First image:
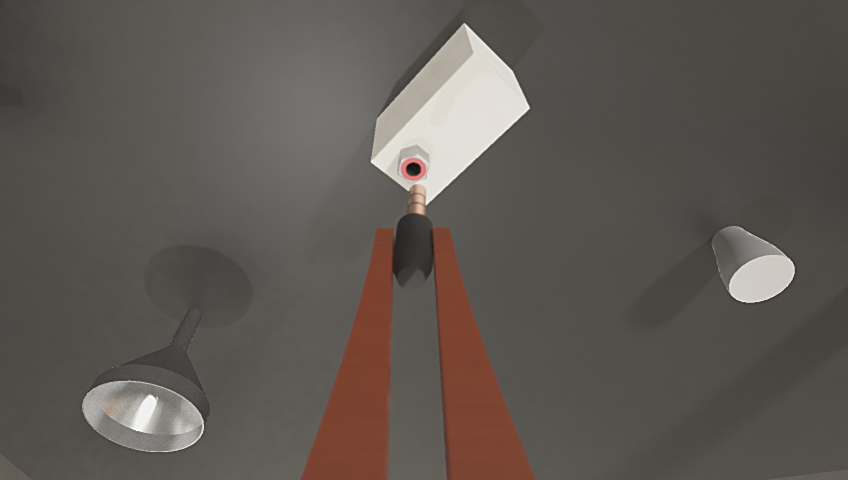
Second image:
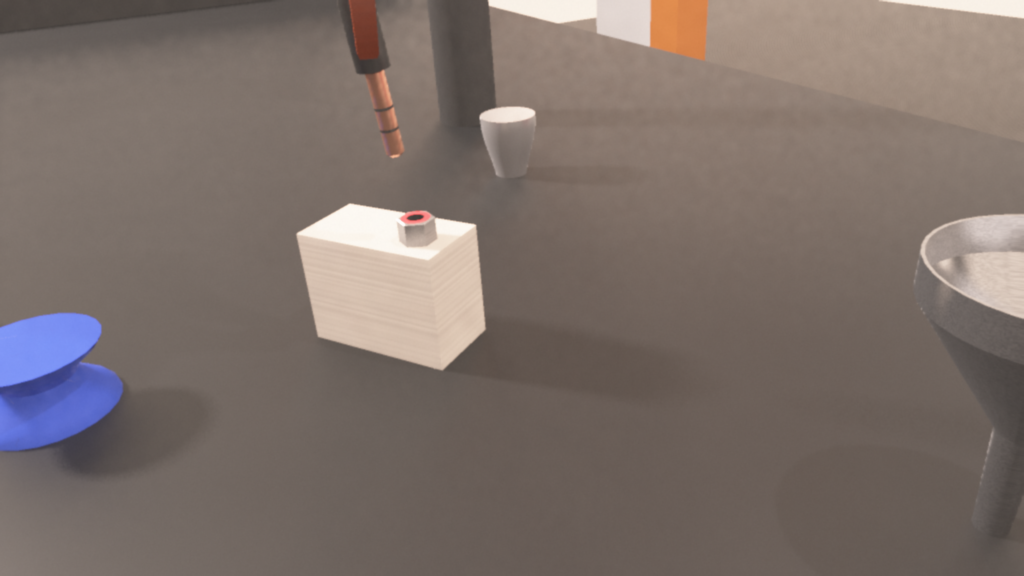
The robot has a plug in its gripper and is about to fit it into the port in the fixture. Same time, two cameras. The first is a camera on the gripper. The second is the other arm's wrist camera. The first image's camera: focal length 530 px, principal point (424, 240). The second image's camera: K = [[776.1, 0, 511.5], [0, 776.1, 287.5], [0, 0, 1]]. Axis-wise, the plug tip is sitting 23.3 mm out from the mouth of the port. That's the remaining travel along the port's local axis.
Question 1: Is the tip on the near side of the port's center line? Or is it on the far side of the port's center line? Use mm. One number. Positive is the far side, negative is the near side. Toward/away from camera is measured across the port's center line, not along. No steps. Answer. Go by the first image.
-3.7
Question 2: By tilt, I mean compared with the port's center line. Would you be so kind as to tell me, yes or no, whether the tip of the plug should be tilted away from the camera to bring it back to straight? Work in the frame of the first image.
No
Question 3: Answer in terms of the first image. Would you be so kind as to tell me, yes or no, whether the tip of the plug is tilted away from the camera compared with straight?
Yes
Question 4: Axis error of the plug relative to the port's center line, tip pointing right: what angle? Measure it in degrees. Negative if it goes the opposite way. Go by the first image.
2
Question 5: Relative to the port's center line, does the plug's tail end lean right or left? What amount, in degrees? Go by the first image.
2° left
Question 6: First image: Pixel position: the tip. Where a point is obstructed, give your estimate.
(417, 190)
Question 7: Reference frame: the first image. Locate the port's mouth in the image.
(413, 169)
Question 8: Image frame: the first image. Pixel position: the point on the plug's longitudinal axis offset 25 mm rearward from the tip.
(415, 222)
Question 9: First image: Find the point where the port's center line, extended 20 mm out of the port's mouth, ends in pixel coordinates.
(413, 194)
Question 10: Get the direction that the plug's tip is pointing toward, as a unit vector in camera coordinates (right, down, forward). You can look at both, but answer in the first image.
[0.02, -0.48, 0.87]
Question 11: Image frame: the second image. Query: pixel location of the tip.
(396, 154)
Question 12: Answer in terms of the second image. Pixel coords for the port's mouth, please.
(415, 217)
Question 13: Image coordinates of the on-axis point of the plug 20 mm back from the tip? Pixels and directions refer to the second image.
(381, 98)
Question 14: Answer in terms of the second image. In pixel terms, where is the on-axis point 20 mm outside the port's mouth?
(408, 163)
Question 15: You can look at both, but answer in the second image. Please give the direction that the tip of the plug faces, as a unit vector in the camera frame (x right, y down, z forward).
[0.17, 0.84, 0.52]
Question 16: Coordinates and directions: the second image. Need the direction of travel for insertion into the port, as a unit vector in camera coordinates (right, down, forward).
[0.06, 0.88, 0.47]
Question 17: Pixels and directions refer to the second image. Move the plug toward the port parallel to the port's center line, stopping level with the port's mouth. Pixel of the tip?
(404, 217)
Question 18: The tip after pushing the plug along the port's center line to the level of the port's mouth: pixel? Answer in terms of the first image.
(417, 161)
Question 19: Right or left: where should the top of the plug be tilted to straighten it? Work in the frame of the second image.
right
